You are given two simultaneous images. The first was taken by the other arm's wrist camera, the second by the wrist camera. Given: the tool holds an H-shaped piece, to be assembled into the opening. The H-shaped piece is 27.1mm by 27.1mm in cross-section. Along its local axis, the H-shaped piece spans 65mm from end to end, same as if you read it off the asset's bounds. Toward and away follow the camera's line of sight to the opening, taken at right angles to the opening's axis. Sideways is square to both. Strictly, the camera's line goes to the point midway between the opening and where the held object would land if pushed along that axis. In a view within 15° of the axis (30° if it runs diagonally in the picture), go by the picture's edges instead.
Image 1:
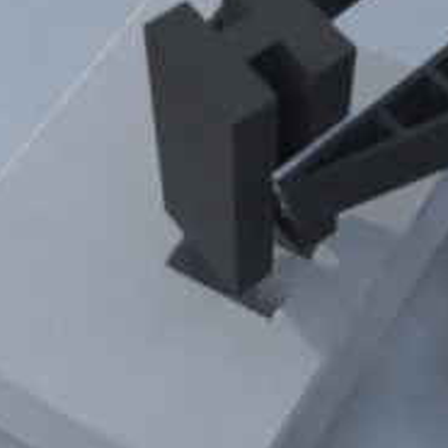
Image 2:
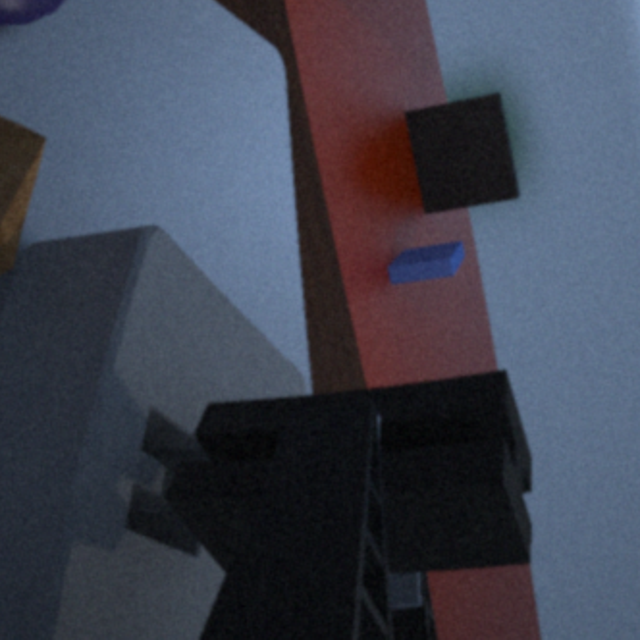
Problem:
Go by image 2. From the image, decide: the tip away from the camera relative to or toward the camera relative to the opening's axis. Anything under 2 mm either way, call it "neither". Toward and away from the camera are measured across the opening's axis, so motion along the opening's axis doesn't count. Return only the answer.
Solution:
neither
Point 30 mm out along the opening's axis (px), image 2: (296, 490)
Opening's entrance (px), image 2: (174, 486)
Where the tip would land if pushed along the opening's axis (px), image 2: (174, 486)
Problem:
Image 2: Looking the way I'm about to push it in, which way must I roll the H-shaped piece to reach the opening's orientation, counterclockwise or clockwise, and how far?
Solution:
Counterclockwise, 22°.
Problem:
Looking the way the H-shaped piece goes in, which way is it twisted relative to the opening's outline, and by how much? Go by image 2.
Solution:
Clockwise, 22°
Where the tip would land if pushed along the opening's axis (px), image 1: (249, 246)
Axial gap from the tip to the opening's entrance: 10.8 mm
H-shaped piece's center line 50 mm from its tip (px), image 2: (442, 476)
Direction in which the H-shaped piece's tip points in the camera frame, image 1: [0.04, 0.47, 0.88]
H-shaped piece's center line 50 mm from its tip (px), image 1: (249, 86)
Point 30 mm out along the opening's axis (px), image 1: (249, 171)
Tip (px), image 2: (215, 488)
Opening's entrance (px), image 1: (249, 245)
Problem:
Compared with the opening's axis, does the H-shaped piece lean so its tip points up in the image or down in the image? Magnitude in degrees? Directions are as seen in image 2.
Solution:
Down, 2 deg
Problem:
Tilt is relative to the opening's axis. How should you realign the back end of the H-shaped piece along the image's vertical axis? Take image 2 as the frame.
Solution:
Tilt it down
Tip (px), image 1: (249, 220)
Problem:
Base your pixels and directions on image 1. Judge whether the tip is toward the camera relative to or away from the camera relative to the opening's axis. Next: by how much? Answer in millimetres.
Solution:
Toward, 0.1 mm
